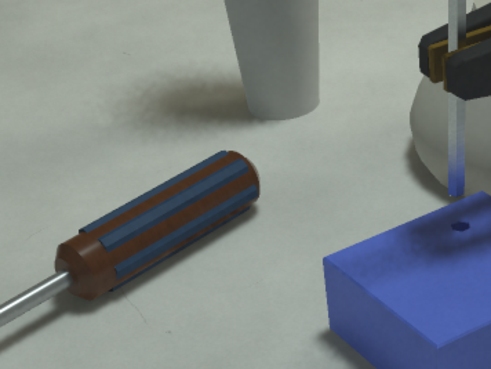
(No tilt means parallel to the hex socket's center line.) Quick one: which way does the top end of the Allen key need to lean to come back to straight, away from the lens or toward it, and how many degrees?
Away from the lens, 2°
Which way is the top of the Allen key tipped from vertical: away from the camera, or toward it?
toward
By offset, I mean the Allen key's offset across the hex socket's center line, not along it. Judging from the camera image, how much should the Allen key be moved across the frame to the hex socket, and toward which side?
1.0 mm toward the right
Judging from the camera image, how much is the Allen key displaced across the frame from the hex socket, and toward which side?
1.0 mm toward the left
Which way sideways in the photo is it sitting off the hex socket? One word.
left
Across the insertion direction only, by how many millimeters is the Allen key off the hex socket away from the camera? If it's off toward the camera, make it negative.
+1.6 mm
